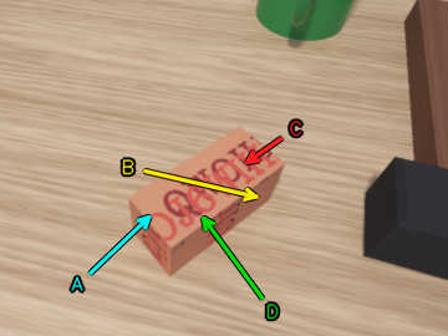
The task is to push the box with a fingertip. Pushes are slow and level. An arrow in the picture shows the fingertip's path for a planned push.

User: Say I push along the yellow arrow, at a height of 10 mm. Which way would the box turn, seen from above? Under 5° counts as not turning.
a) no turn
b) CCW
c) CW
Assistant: c
